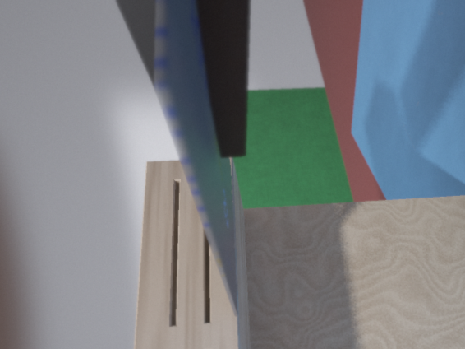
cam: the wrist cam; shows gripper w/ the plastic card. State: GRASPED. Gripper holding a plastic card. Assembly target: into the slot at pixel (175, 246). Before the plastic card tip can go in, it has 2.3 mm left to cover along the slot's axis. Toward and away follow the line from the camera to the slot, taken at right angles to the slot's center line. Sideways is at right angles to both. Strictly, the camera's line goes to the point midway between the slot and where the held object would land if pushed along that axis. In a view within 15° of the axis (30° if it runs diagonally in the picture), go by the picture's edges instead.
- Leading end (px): (232, 238)
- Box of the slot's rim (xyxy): [170, 182, 179, 322]
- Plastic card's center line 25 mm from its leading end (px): (225, 197)
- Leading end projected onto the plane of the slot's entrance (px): (233, 241)
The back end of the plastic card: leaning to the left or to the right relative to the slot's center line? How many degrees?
1.5° right
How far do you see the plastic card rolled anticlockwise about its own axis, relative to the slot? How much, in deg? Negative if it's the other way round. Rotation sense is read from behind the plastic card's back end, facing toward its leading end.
0.0
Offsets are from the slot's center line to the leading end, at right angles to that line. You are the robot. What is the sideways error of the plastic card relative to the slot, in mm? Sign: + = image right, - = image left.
+18.6 mm
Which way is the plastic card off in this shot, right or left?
It's off to the right.
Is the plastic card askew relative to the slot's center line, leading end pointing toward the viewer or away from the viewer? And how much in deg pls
5.4° away
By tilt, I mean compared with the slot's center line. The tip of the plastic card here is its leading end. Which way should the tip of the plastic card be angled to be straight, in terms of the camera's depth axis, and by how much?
Toward the camera, 5.4°
